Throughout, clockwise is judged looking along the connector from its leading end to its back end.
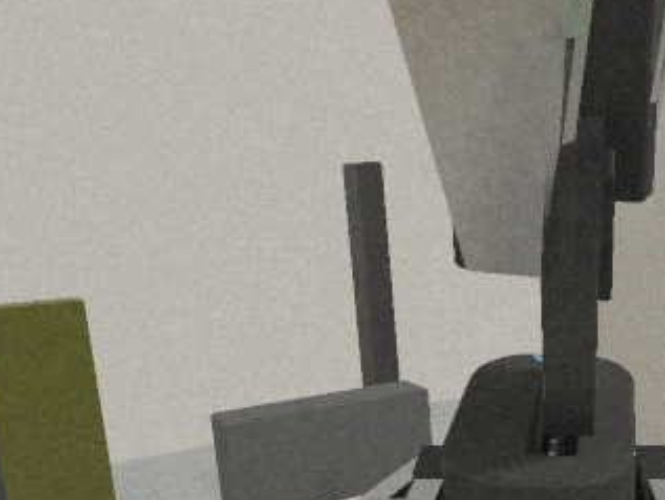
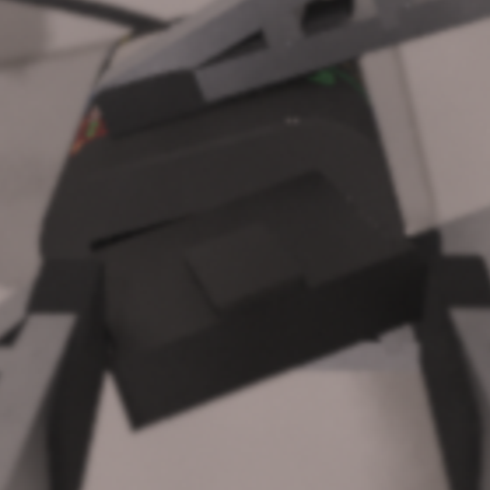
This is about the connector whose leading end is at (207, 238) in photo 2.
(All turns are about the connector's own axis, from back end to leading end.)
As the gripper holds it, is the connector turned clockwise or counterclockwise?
clockwise
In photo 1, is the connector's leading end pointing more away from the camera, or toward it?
away
